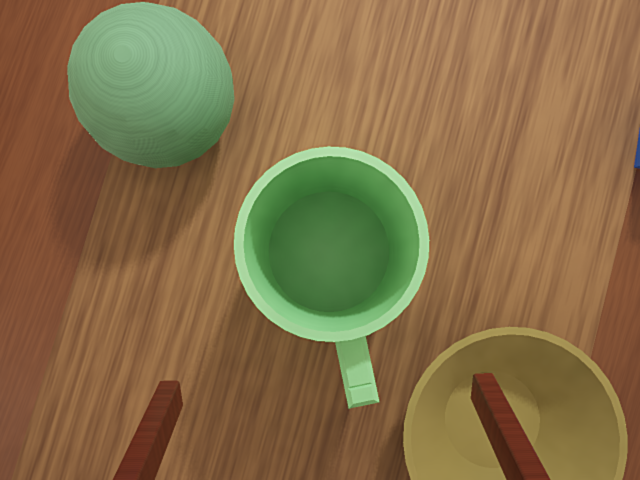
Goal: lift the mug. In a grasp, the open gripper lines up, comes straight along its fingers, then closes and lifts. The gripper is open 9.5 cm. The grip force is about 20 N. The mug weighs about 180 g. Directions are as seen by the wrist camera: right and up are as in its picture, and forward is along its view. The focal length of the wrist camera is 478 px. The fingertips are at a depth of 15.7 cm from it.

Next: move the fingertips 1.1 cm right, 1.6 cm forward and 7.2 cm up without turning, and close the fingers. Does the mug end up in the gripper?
No.

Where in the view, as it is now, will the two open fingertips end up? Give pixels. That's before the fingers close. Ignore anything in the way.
(226, 179) and (488, 172)

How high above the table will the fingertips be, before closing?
8.6 cm
